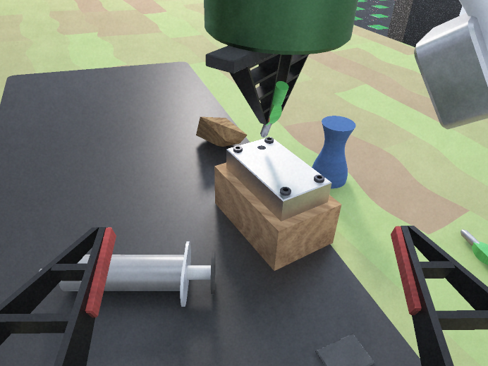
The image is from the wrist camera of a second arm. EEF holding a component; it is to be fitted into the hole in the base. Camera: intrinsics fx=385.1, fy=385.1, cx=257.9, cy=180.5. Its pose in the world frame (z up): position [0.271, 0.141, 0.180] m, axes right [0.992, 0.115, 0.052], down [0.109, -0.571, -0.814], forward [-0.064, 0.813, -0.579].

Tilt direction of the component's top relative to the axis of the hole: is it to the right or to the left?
right
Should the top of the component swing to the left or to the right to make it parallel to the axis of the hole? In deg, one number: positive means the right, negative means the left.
-12
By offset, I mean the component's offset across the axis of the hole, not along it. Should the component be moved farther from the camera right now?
No
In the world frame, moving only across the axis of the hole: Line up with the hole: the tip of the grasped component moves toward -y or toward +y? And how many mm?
-y, 4.0 mm
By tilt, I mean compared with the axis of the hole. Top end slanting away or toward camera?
toward
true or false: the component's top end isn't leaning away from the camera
true
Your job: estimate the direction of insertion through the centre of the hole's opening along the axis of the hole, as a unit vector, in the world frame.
[0.00, 0.00, -1.00]
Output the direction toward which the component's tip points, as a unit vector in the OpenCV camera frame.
[-0.24, 0.56, 0.79]
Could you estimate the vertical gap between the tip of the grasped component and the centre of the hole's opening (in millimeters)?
6.5 mm
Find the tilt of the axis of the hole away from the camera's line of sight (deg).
60 degrees
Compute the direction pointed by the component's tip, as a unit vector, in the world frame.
[-0.23, 0.29, -0.93]
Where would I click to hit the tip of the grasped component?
(263, 136)
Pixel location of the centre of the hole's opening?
(261, 147)
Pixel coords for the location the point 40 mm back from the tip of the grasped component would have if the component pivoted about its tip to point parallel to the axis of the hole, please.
(266, 78)
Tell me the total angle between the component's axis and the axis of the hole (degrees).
22 degrees
